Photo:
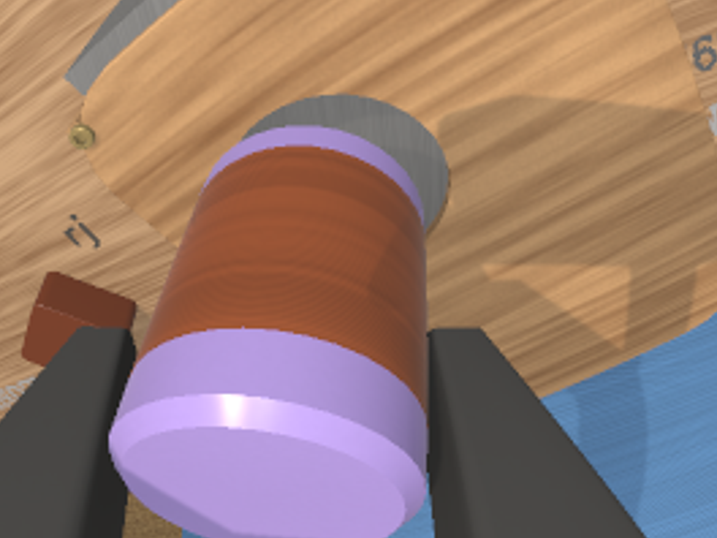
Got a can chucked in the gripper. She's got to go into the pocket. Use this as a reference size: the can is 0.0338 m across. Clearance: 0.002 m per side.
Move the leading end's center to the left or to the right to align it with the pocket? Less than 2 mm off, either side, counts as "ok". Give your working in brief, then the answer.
Leading end at (312, 214), pocket at (337, 194)
Gap along the axis ≈ 9.0 mm
Pushed straight in, it lands at (312, 180)
Its miss has a component of 24.7 px to the left
Scale that way ≈ 6.07 px/mm
Offset = 24.7 / 6.07 = 4.1 mm
Answer: right
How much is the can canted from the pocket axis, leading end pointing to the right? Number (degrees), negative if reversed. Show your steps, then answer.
Leading end at (312, 214)
30 mm back along its center line: (284, 372)
If it were straight, that would be at (311, 375)
The difference has a component of 26.8 px to the left
At about 8.42 px/mm, that's 26.8 / 8.42 = 3.2 mm
Its back end leans asin(3.2 / 30) = 6° that way, so its leading end points to the right
Answer: 6
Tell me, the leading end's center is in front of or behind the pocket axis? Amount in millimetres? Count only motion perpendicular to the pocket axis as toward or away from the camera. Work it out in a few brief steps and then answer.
Leading end at (312, 214), pocket at (337, 194)
Gap along the axis ≈ 9.0 mm
Pushed straight in, it lands at (312, 180)
Its miss has a component of 14.9 px toward the viewer
Scale that way ≈ 4.86 px/mm
Offset = 14.9 / 4.86 = 3.1 mm
Answer: in front, 3.1 mm
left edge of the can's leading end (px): (218, 210)
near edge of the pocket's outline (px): (336, 94)
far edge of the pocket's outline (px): (337, 275)
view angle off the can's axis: 39°
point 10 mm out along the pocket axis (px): (339, 233)
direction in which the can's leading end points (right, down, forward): [0.14, -0.69, 0.71]
